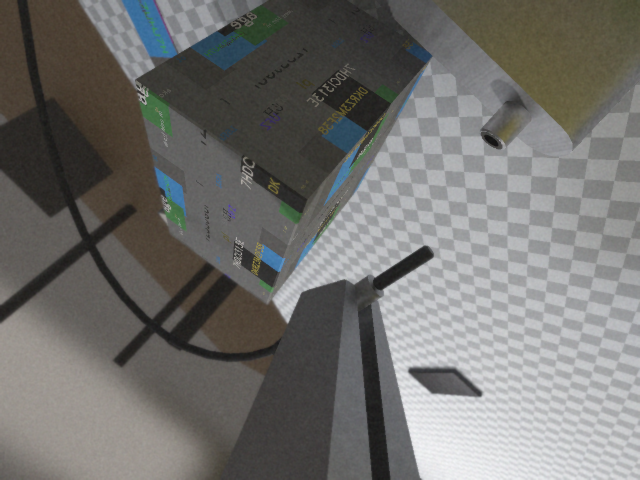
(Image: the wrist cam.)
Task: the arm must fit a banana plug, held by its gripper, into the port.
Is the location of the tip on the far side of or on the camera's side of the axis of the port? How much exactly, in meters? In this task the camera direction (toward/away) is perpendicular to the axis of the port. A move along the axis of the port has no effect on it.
0.0073 m to the camera's side
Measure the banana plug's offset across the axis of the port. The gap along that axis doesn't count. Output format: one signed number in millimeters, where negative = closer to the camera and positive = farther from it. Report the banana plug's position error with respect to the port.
-7.3
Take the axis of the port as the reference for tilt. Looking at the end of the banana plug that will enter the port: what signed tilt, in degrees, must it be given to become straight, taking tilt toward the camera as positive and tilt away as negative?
-15.2°
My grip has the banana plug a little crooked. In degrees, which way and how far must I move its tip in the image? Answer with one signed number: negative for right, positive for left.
13.5°
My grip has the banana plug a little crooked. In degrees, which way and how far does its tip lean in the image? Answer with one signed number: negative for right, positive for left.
-13.5°
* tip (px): x=430, y=250
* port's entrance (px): x=491, y=140
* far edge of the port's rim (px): x=489, y=143
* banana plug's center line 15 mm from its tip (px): x=384, y=279
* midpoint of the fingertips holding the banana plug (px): x=340, y=293
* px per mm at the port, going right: 3.7
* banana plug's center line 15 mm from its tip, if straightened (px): x=391, y=292
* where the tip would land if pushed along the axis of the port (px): x=523, y=150
